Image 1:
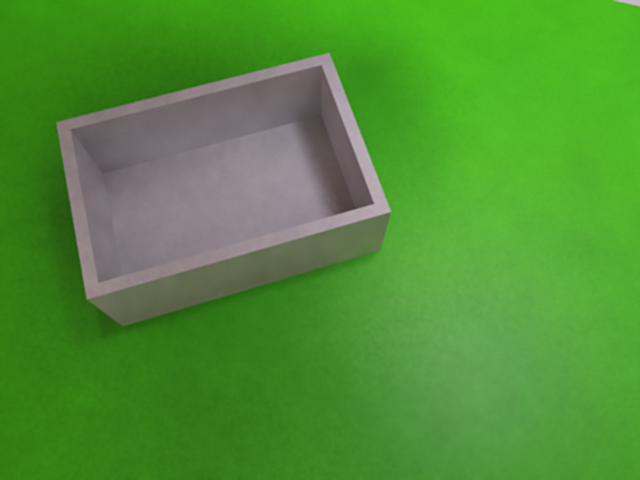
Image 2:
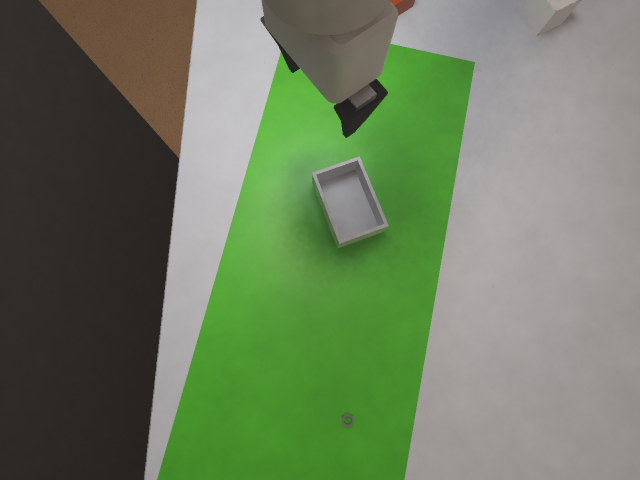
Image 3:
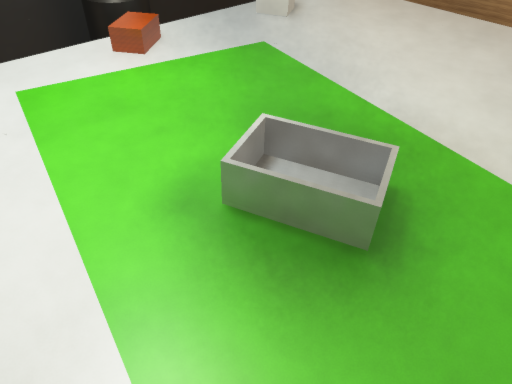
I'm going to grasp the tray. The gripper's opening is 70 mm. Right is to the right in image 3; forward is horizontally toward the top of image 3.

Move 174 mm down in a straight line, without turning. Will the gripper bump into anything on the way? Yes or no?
Yes
